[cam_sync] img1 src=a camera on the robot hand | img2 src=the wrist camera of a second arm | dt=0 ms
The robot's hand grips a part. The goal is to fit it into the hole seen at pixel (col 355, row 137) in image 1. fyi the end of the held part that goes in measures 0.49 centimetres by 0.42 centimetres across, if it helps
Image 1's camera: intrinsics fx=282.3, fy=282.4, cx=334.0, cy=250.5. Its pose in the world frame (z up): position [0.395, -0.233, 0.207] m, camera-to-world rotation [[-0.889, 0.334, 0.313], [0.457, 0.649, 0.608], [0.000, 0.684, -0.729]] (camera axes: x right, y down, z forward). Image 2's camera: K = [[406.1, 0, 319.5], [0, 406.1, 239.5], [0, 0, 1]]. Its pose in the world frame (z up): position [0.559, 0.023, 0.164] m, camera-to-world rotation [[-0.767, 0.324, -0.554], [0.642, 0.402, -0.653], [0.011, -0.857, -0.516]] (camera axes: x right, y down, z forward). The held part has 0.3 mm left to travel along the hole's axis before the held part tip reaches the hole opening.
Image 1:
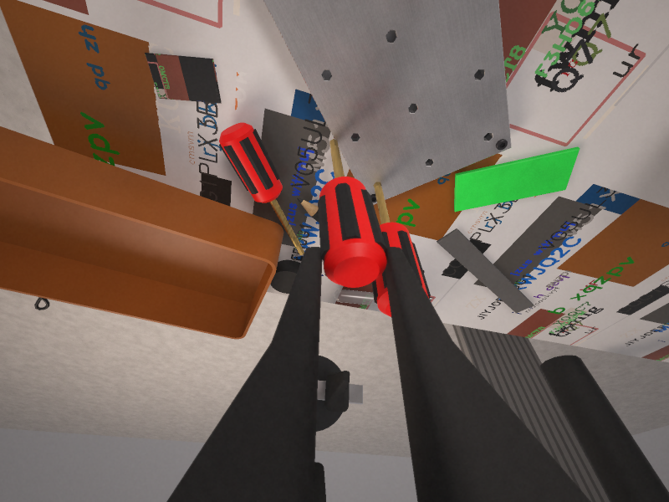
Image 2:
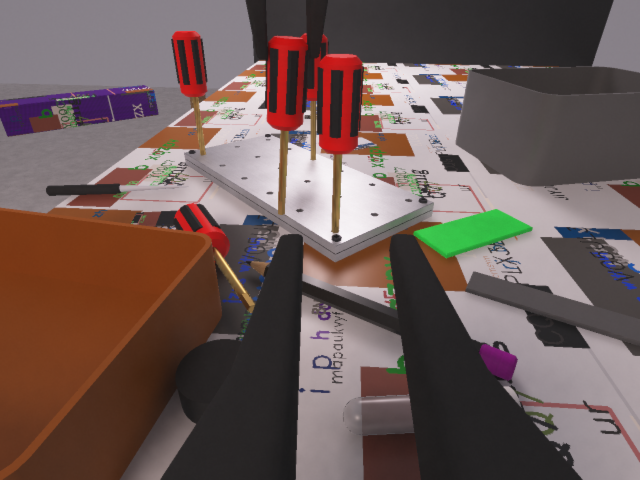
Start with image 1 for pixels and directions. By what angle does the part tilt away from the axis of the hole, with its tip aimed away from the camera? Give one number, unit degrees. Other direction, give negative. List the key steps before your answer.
If it were straight, the part would be seen about 22° from end-on
It's seen about 23° from end-on
Its tail end leans 23 - 22 = 1° away from the camera, so its tip points toward the camera
=> -1
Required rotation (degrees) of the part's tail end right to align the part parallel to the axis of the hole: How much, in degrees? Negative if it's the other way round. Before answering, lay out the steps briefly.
Tip at (333, 142)
50 mm back along its center line: (341, 187)
If it were straight, that would be at (333, 186)
The difference has a component of 7.9 px right
At about 2.17 px/mm, that's 7.9 / 2.17 = 3.6 mm
Its tail end leans asin(3.6 / 50) = 4° that way, so its tip points left
=> -4
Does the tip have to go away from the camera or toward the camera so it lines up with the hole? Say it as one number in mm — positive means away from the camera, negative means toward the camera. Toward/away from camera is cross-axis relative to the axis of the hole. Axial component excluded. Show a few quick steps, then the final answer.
Image 1: tip at (333, 142), hole at (355, 137)
Image 2: tip at (281, 213), hole at (299, 210)
Let g be the gap along the axis, d the offset away from image 1's camera, and s the offset to the right in image 1
s ≈ -13.0 mm
In image 1 it looks 0.5 mm out along the axis: 0.37 g + 0.93 d + 0.09 s = 0.5
In image 2 it looks -2.0 mm out along the axis: 0.89 g - 0.44 d + 0.12 s = -2.0
Solving: g = 0.3 mm, d = 1.7 mm
=> -1.7
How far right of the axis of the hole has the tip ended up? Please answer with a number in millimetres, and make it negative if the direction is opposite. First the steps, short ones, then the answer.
Tip at (333, 142), hole at (355, 137)
Gap along the axis ≈ 0.3 mm
Pushed straight in, it lands at (333, 142)
Its miss has a component of 22.2 px left
Scale that way ≈ 1.71 px/mm
Offset = 22.2 / 1.71 = 13.0 mm
=> -13.0
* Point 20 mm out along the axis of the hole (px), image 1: (357, 152)
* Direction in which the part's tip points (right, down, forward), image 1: [-0.07, -0.69, 0.72]
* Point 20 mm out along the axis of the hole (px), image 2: (299, 182)
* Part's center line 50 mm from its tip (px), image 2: (284, 138)
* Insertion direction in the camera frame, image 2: [-0.01, 0.86, 0.52]
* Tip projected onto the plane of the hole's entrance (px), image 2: (281, 214)
